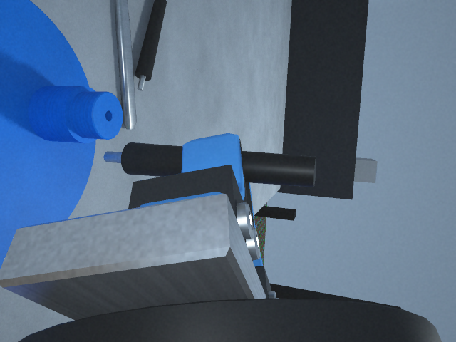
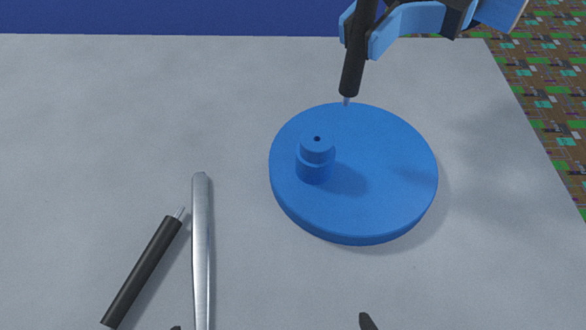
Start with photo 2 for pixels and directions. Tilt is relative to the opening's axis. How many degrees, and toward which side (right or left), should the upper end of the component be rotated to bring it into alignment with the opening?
2° to the left
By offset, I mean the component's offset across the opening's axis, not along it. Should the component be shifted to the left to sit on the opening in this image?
Yes
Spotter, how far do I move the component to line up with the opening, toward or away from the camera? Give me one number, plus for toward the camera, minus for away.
+16 mm
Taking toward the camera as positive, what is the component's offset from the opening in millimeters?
-16 mm
